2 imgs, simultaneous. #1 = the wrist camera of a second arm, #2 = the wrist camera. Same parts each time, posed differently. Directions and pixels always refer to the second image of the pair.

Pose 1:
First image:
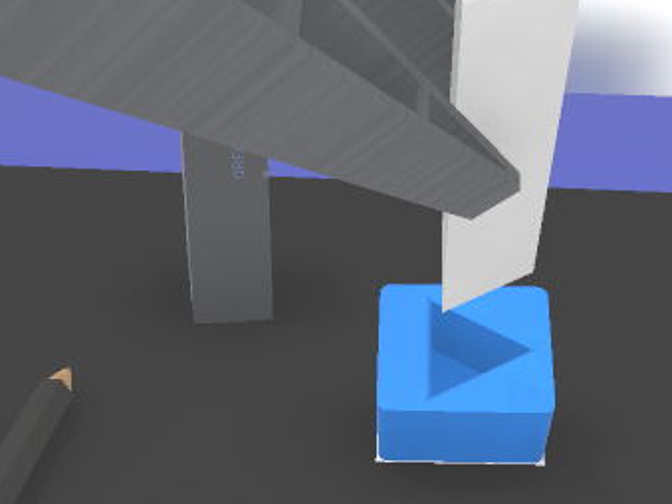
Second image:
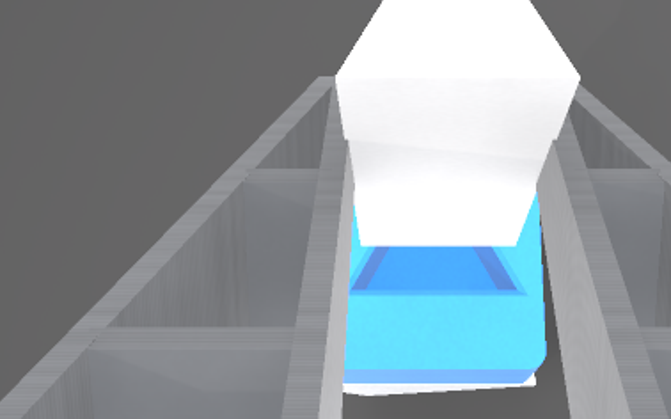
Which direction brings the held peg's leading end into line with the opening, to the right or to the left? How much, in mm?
0.0 mm
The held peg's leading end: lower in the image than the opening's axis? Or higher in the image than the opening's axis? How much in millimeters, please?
0.0 mm
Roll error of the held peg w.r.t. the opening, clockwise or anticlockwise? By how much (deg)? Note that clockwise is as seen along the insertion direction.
0°
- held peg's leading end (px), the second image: x=437, y=201

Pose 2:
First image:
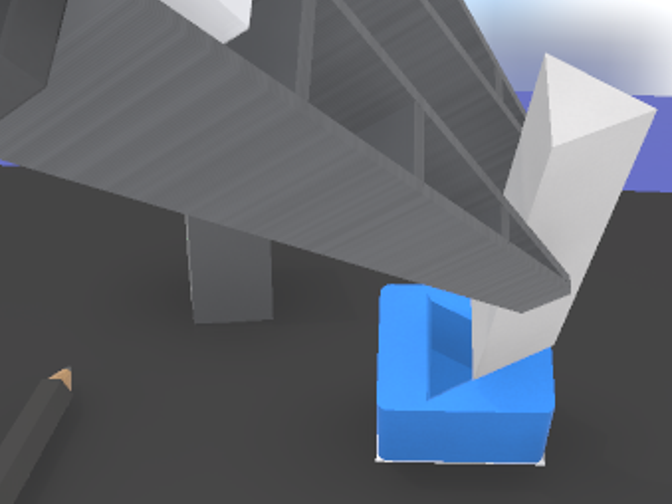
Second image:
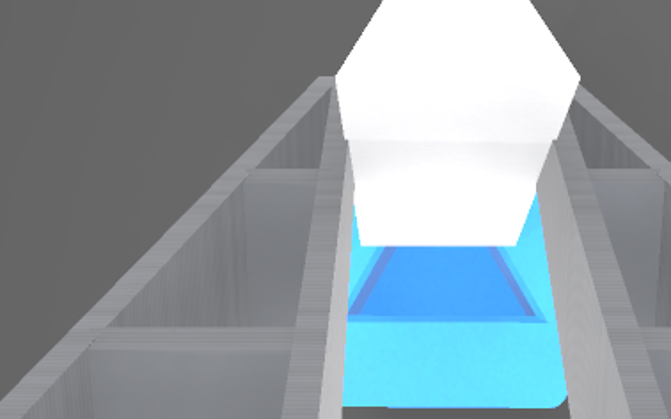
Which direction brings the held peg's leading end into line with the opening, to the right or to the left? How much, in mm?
0.4 mm right
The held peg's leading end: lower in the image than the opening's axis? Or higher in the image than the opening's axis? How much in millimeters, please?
7.7 mm higher
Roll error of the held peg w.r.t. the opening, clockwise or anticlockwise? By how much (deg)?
0°
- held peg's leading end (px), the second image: x=437, y=201

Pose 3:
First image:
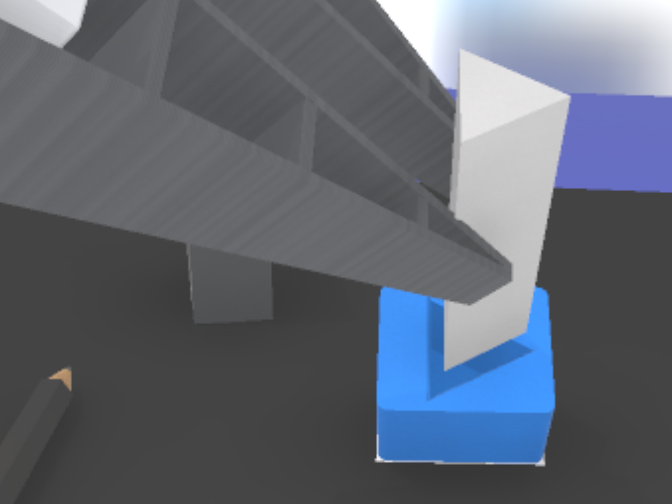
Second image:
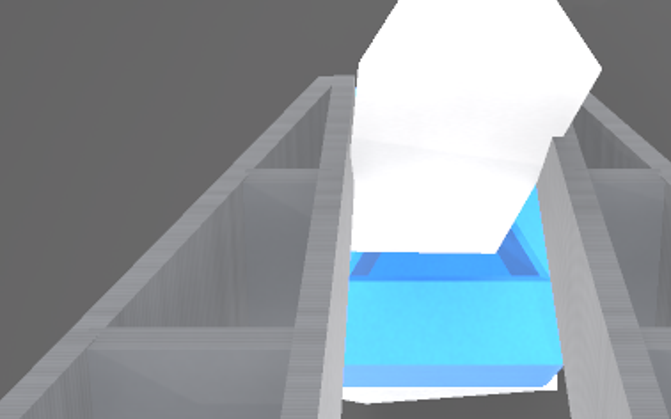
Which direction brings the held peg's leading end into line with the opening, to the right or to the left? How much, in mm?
3.8 mm right
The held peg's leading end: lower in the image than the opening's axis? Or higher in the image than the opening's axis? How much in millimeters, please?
1.5 mm higher
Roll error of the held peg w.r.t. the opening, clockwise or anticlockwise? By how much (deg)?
0°
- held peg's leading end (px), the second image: x=418, y=207

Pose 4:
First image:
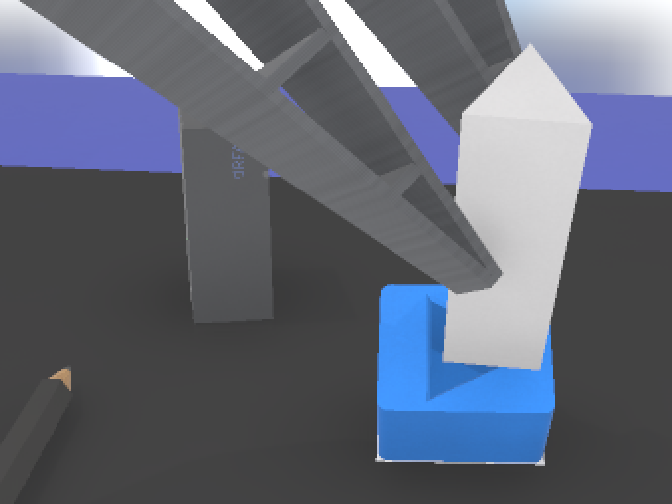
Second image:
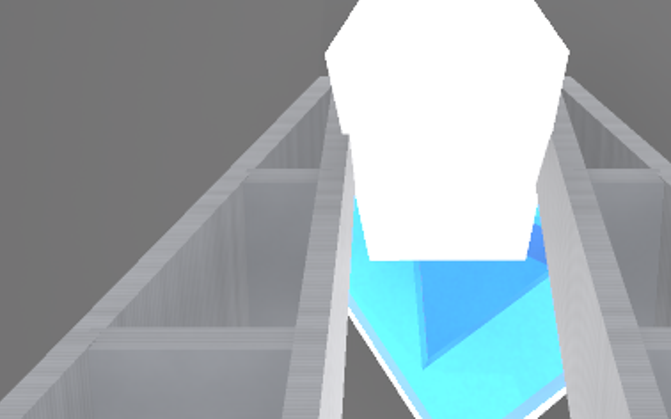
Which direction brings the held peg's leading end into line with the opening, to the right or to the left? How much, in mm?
3.7 mm right
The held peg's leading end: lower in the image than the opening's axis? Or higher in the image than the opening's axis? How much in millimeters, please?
5.1 mm higher
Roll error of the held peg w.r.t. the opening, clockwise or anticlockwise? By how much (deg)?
35° clockwise
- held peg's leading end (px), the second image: x=446, y=215

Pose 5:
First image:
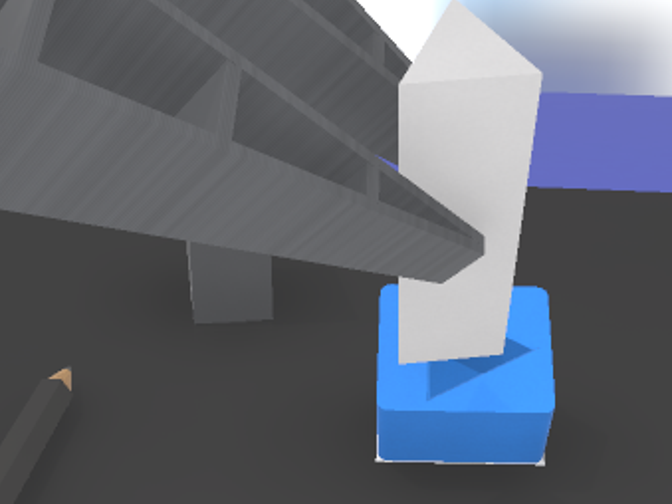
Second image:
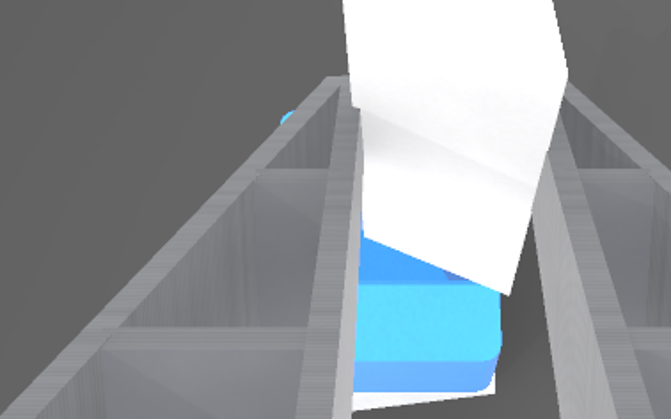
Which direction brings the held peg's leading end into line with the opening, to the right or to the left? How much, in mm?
9.9 mm left
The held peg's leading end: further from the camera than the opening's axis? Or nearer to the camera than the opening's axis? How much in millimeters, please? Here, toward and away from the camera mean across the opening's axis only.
4.7 mm nearer
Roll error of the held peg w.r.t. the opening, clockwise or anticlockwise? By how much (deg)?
22° clockwise
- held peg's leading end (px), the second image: x=452, y=224
